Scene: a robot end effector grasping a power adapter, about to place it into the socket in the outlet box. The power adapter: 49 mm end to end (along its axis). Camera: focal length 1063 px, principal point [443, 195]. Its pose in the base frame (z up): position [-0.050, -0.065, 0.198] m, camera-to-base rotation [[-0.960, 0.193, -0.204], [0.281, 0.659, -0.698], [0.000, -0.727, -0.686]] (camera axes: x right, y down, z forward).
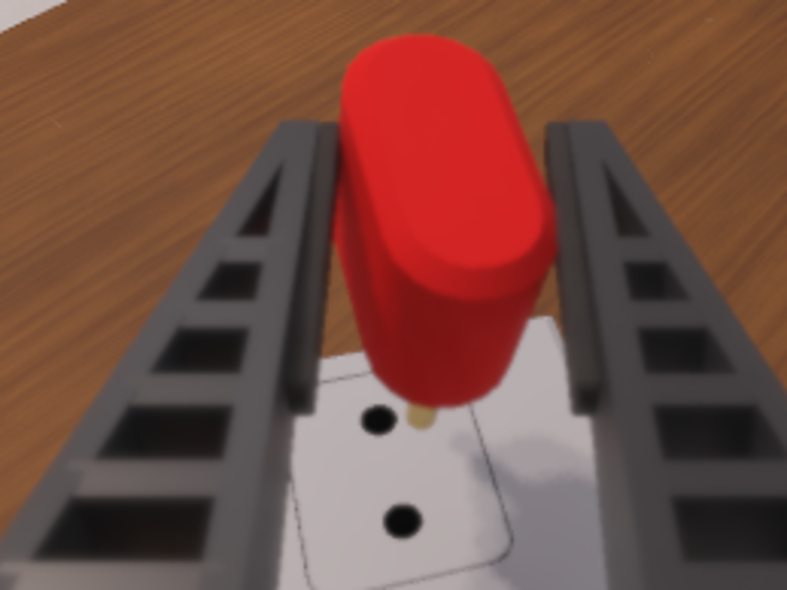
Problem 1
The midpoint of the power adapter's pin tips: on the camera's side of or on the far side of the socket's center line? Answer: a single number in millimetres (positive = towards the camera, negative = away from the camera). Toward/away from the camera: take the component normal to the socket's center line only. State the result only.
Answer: -0.4
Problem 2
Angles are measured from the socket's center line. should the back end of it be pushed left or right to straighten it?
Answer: left
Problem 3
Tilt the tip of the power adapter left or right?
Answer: Right
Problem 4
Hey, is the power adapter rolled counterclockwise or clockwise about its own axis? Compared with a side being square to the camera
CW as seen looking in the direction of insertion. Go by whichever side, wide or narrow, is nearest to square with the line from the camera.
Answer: counterclockwise
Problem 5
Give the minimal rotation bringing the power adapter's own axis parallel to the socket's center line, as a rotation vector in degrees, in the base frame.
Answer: [13, 4, 0]
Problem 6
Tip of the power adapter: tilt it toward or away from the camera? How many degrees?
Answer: Toward, 11°
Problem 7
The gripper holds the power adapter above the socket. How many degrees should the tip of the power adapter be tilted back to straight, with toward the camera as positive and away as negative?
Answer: +11°
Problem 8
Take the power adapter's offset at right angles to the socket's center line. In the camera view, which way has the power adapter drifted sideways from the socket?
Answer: To the right
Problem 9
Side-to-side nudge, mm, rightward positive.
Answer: -2.8 mm
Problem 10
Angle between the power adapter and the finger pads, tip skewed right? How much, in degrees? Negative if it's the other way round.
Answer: -8
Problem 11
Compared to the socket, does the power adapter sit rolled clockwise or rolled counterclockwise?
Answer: counterclockwise
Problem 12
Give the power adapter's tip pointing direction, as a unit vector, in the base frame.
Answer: [0.07, -0.22, -0.97]
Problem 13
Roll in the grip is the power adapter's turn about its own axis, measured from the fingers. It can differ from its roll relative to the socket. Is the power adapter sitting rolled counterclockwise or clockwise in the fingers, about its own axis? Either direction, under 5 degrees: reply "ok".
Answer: counterclockwise
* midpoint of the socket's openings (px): [390, 468]
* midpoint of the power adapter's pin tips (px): [403, 355]
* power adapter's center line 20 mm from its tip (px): [419, 283]
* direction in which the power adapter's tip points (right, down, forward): [-0.13, 0.58, 0.80]
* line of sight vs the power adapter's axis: 28 degrees
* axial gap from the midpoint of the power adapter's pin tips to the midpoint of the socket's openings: 28.1 mm
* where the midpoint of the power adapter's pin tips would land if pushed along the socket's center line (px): [407, 465]
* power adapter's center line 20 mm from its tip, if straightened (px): [399, 258]
